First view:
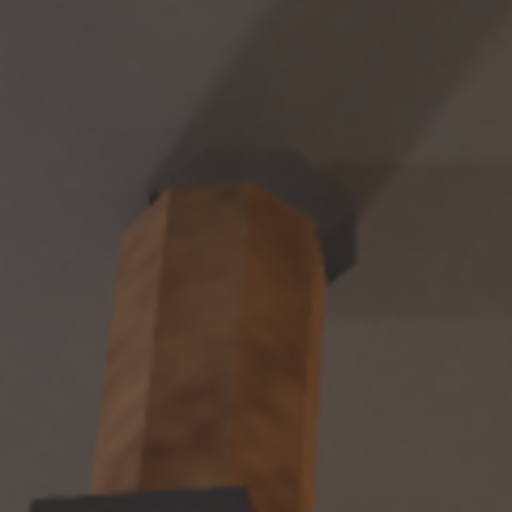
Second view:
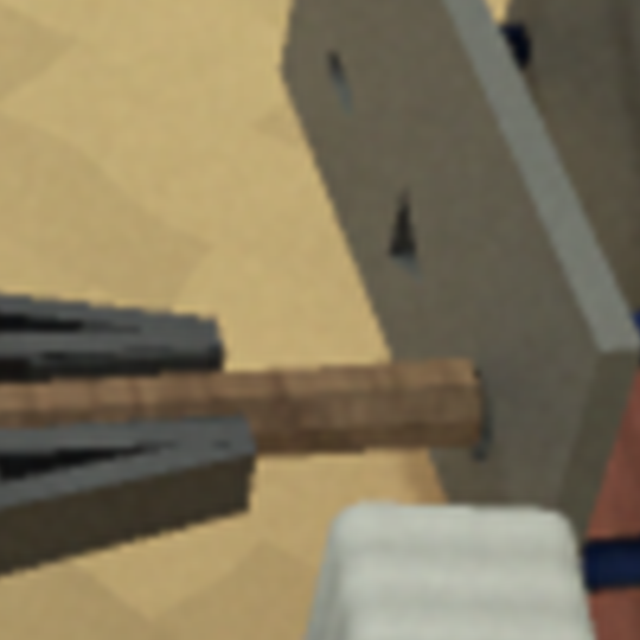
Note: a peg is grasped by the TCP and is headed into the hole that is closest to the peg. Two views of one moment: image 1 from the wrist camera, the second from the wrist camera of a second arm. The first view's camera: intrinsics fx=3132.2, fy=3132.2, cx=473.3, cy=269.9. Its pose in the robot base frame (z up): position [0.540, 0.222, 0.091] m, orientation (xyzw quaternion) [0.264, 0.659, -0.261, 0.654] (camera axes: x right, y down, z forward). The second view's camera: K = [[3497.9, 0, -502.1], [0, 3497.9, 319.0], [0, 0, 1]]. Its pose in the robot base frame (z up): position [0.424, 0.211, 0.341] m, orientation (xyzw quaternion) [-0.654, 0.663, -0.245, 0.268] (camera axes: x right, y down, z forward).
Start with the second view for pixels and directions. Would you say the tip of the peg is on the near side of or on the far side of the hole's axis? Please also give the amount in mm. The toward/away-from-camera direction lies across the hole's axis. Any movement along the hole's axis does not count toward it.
near side, 0.5 mm
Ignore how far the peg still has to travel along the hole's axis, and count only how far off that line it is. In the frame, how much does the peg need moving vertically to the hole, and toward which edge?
1.3 mm, toward the bottom edge
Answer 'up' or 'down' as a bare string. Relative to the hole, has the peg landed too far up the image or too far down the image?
up
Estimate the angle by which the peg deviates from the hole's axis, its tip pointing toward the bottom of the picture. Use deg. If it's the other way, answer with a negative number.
3
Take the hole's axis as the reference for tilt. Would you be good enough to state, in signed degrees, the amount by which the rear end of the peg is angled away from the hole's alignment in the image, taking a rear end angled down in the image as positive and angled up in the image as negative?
-3°
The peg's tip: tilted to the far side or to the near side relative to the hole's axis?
near side
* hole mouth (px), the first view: (253, 230)
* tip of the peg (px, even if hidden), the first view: (225, 248)
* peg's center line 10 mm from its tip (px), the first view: (210, 422)
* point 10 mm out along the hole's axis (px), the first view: (241, 392)
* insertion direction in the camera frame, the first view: [-0.01, -0.64, 0.77]
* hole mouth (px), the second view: (475, 415)
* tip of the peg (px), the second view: (471, 402)
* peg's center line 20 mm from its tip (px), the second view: (251, 415)
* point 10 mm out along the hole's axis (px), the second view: (367, 427)
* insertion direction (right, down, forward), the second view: [0.99, -0.11, 0.05]
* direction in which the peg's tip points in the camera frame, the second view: [1.00, -0.06, 0.02]
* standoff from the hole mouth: 0.4 mm
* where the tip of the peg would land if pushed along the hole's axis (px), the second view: (475, 401)
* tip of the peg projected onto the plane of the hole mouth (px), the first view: (225, 242)
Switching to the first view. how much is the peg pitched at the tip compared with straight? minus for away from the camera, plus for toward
+3°
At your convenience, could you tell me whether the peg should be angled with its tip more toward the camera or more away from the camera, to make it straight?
Away
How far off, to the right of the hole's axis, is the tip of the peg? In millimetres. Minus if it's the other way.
-1.1
